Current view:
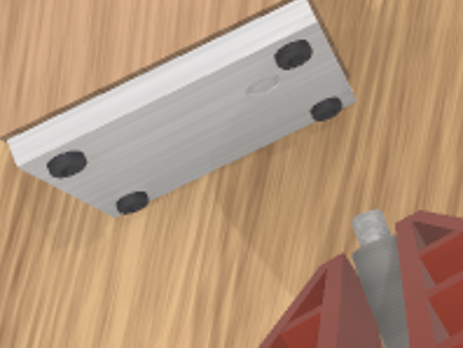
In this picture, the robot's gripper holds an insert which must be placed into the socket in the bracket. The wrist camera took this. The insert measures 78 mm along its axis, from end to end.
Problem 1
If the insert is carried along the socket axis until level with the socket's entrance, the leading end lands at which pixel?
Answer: [296, 66]

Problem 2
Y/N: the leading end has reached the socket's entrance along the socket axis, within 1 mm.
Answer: no

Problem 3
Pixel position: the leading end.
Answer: [366, 216]

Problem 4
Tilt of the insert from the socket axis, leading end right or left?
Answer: right

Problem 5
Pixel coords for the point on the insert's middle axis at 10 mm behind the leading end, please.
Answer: [388, 275]

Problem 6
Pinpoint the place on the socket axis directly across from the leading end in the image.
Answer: [331, 235]

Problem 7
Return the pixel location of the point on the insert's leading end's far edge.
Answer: [367, 220]

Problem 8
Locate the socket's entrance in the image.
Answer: [263, 86]

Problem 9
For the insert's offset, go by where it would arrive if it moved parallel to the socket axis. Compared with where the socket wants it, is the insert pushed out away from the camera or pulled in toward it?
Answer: Pulled in

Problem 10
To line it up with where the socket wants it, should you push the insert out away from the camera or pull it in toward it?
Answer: Push out

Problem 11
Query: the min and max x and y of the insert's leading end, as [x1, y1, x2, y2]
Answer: [351, 209, 381, 223]

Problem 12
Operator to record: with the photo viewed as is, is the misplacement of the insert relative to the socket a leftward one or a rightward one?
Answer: Rightward

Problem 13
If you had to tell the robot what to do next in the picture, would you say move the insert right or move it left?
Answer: I'd say move it left.

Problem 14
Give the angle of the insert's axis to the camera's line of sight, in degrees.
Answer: 74
